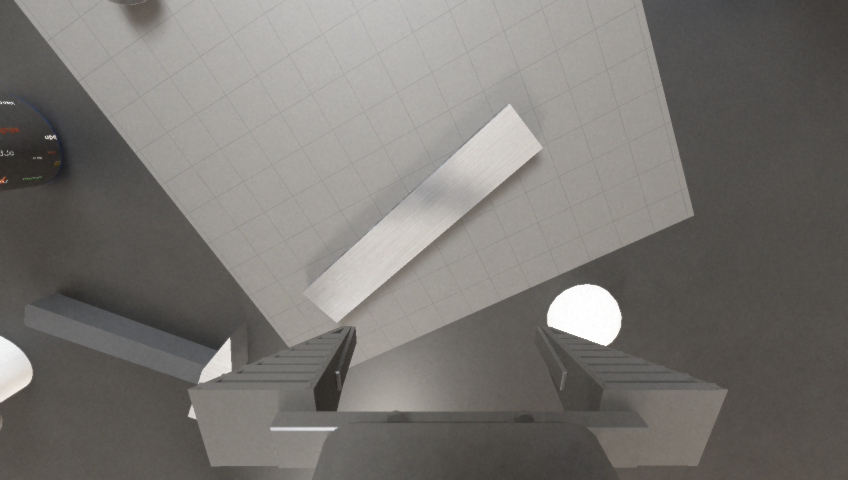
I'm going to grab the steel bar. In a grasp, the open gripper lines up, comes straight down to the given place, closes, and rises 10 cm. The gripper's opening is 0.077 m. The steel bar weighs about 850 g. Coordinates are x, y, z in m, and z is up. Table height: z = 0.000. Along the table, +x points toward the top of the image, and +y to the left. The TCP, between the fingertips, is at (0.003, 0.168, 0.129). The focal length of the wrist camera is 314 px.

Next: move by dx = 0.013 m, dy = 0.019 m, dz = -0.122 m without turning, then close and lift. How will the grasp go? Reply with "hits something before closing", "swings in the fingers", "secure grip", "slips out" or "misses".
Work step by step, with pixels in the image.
Open fingertips: (362, 225) and (460, 225)
Their height above the table: 0.007 m
Way in: clear.
The fingers overlap it by 0.006 m from their tips.
They meet a corner or a slope.
That's too steep for friction to hold.
Answer: slips out

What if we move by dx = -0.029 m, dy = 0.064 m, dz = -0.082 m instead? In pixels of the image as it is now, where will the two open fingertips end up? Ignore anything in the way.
(292, 298) and (401, 299)

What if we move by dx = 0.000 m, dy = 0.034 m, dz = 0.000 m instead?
(278, 334) and (457, 334)

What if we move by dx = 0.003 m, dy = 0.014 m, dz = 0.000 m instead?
(324, 328) and (504, 328)

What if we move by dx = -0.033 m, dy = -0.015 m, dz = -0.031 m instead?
(399, 350) and (537, 350)

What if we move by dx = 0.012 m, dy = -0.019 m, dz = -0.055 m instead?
(406, 259) and (538, 259)

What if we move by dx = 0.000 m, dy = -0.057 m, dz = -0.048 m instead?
(471, 282) and (605, 283)

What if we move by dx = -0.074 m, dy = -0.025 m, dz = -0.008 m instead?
(416, 442) and (561, 442)

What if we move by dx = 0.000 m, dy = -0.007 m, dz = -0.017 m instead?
(377, 312) and (537, 312)
